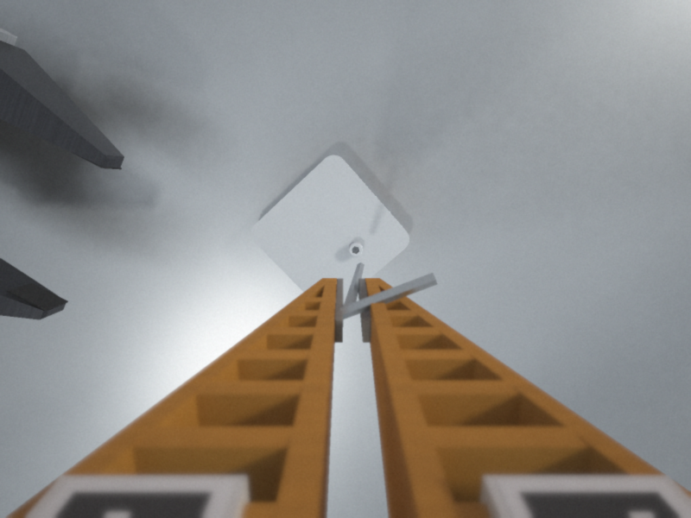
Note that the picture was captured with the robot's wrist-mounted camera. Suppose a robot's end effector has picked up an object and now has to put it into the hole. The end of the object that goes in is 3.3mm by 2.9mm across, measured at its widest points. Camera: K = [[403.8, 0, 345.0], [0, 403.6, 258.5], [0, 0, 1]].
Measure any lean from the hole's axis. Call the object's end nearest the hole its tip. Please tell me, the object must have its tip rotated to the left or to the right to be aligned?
To the left.
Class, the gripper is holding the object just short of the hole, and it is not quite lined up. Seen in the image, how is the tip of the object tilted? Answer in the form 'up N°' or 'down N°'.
down 5.6°
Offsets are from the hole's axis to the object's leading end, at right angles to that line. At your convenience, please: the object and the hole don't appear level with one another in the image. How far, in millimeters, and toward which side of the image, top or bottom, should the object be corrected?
Toward the top, 4 mm
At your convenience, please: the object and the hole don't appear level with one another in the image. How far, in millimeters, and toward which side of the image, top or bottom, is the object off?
Toward the bottom, 4 mm
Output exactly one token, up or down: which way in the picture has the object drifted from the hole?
down
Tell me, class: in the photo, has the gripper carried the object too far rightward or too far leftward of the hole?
It has carried it too far rightward.
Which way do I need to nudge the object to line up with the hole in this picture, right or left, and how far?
Left, 2 mm
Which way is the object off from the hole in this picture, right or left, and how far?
Right, 2 mm
